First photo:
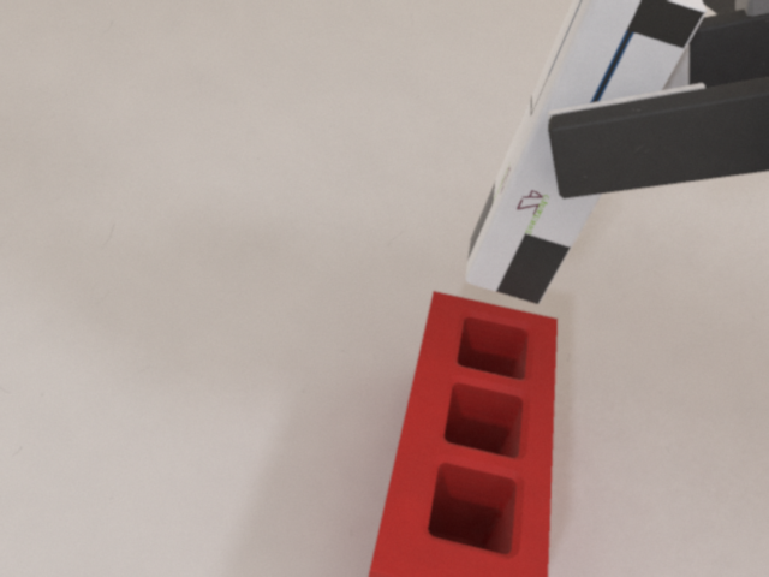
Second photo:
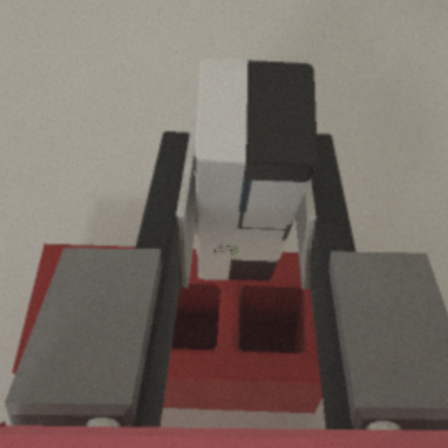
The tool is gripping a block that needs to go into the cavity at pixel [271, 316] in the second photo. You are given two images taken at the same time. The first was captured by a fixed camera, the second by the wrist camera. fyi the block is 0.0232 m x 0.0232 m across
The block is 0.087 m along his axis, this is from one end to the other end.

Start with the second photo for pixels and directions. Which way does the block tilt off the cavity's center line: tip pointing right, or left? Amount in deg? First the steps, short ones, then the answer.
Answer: Tip at x=235, y=243
50 mm back along its center line: x=245, y=183
If it were straight, that would be at x=234, y=159
The difference has a component of 12.8 px right
At about 3.99 px/mm, that's 12.8 / 3.99 = 3.2 mm
Its rear end leans asin(3.2 / 50) = 4° that way, so its tip points left
Answer: left, 4 degrees
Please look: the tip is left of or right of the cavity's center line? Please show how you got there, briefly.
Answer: Tip at x=235, y=243, cavity at x=271, y=316
Gap along the axis ≈ 48.8 mm
Pushed straight in, it lands at x=236, y=298
Its miss has a component of 36.1 px left
Scale that way ≈ 2.64 px/mm
Offset = 36.1 / 2.64 = 13.7 mm
Answer: left
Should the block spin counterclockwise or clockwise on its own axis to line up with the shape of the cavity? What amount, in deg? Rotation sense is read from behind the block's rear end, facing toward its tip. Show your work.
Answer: Across its tip, its midline runs from x=199, y=242 to x=271, y=245
Matched to the cavity, that would run from x=199, y=241 to x=271, y=245
So it's rolled about 1° counterclockwise
Answer: clockwise, 1 degree
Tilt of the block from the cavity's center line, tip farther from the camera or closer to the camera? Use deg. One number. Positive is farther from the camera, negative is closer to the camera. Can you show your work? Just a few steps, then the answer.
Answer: If it were straight, the block would be seen about 25° from end-on
It's seen about 17° from end-on
Its rear end leans 25 - 17 = 8° closer to the camera, so its tip points farther from the camera
Answer: 8
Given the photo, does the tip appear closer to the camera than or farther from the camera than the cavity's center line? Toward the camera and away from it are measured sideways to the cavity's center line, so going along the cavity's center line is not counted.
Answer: farther
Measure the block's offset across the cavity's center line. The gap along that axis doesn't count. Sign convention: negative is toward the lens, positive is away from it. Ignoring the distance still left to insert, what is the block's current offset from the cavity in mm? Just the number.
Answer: 6.3
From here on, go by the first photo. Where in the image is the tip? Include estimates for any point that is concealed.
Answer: x=504, y=269
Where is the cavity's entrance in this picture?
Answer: x=494, y=343
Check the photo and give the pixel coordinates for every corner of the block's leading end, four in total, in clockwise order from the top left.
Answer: x=470, y=235, x=540, y=257, x=540, y=306, x=464, y=282
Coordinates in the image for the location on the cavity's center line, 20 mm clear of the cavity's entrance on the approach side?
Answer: x=507, y=307
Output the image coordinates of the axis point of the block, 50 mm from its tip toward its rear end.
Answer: x=574, y=126
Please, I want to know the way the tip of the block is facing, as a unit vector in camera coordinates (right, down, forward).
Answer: [-0.24, 0.70, 0.67]
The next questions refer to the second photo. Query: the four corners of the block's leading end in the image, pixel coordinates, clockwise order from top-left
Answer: x=201, y=207, x=271, y=210, x=272, y=281, x=197, y=279
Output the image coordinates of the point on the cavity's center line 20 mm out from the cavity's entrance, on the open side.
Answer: x=274, y=297
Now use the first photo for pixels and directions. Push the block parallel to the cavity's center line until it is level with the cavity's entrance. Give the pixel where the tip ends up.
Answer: x=472, y=367
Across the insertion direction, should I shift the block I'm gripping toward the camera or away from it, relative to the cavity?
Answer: I should shift it away from the camera.
